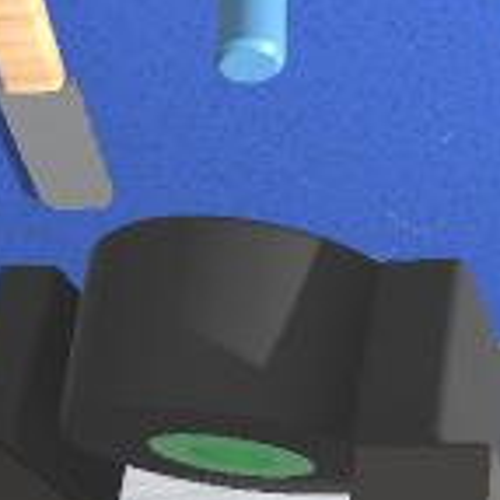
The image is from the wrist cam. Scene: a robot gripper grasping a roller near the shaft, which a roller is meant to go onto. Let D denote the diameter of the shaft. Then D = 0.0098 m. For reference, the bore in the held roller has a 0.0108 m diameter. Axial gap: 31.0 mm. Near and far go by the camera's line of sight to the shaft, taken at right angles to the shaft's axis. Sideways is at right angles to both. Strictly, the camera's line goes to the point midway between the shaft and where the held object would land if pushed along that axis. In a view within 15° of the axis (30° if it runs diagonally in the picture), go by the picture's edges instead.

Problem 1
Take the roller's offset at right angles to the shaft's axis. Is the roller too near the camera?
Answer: No
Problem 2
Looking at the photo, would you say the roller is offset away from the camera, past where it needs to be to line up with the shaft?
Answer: Yes
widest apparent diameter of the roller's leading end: 332 px
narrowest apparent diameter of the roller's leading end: 119 px
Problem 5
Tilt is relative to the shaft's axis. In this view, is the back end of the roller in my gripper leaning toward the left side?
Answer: Yes
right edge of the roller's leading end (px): (417, 309)
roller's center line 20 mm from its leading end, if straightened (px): (262, 446)
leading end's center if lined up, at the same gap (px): (248, 281)
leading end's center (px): (253, 286)
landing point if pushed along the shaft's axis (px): (252, 73)
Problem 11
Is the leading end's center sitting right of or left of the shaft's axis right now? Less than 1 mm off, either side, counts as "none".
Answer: none
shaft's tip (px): (248, 66)
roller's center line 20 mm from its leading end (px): (232, 447)
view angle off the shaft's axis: 55°
